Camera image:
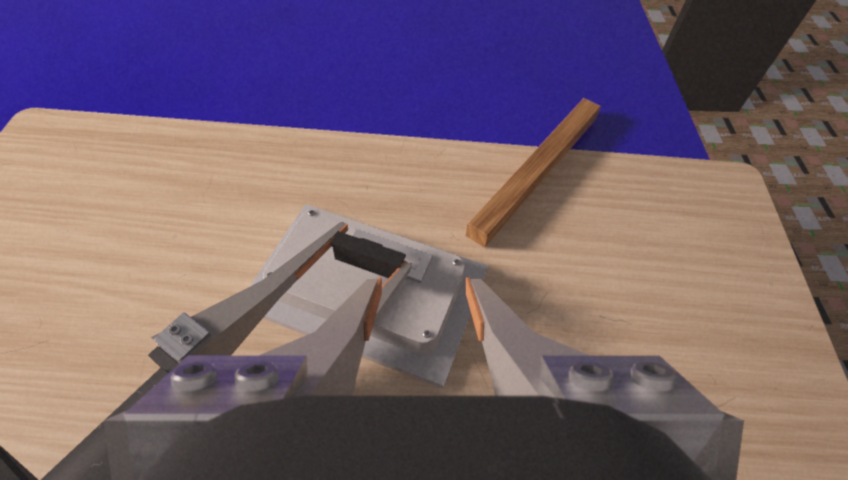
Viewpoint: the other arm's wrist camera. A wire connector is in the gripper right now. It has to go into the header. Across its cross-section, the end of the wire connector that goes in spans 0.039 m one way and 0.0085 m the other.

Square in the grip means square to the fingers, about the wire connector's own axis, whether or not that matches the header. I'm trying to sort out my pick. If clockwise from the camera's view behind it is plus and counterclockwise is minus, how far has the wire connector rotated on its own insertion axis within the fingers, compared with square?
-14°
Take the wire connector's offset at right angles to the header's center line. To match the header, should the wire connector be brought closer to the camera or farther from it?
Farther
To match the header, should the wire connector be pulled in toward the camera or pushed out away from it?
Pushed out
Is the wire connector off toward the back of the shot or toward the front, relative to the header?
Toward the front
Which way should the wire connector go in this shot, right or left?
It should go right.
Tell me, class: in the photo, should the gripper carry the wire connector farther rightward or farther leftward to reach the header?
It should carry it farther rightward.
